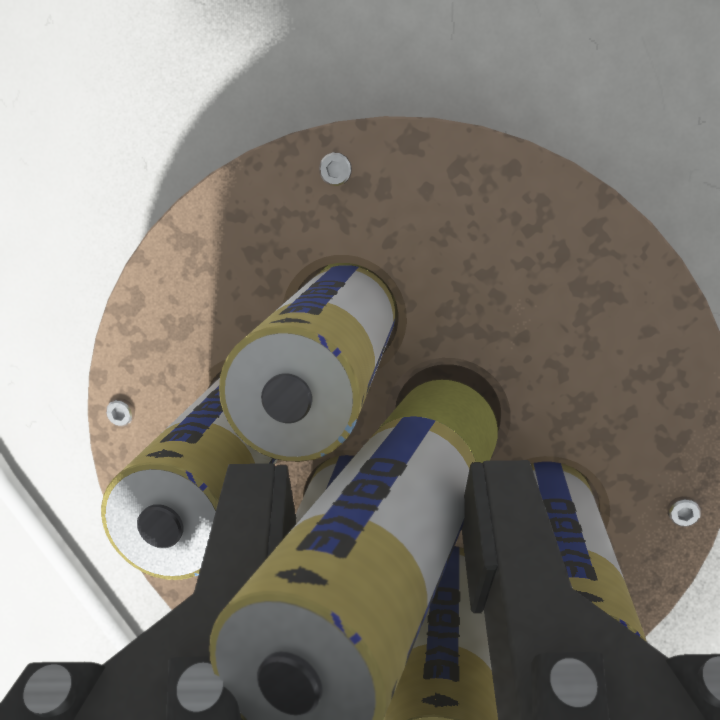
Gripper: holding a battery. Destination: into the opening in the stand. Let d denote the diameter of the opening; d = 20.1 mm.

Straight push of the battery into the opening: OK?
No. Tilt the battery's back end 11° right, pivoting on its tip. Then guide it straight in.

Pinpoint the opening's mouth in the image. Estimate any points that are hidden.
(447, 417)

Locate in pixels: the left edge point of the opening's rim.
(394, 413)

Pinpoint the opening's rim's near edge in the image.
(450, 366)

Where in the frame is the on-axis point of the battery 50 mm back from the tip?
(348, 587)

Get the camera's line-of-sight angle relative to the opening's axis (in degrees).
22°

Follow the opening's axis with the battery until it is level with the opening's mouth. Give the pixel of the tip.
(447, 414)

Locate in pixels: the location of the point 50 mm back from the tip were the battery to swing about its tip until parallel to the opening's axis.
(435, 602)

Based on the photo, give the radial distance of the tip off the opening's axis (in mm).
0.4 mm
